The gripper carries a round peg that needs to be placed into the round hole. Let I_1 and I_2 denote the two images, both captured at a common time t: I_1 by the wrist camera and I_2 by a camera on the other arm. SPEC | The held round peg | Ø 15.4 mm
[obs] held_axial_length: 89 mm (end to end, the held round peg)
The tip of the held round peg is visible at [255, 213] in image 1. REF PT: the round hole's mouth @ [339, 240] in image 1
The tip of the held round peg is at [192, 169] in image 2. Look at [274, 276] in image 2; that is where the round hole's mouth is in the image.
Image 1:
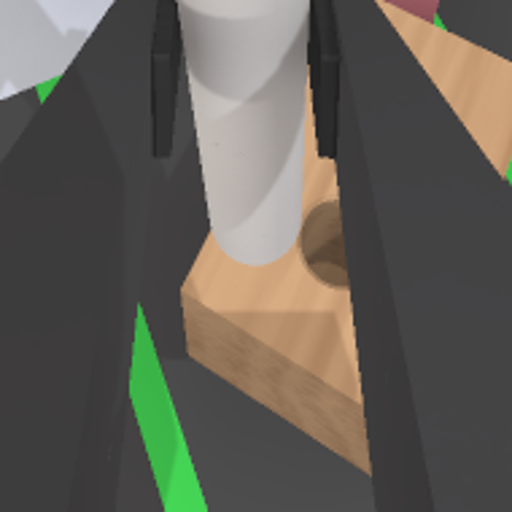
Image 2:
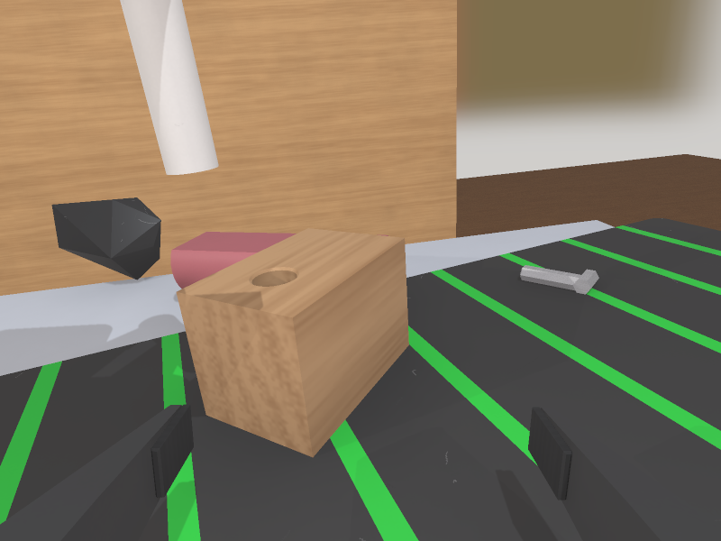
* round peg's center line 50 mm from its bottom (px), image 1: [248, 81]
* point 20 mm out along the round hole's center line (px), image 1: [347, 205]
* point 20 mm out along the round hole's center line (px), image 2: [265, 221]
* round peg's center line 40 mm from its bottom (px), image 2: [156, 22]
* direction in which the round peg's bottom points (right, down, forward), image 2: [0.11, 0.92, 0.37]
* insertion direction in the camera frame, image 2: [0.07, 0.93, 0.37]
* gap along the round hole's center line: 39.5 mm
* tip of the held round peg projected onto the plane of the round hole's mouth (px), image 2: [217, 288]
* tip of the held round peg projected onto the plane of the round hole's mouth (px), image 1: [251, 284]

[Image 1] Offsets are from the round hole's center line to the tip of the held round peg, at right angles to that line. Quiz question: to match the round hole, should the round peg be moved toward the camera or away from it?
Away from it

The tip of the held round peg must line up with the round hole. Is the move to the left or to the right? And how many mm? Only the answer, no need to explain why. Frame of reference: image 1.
right, 15.7 mm

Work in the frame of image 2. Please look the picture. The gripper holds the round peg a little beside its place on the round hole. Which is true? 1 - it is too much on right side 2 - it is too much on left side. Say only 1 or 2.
2
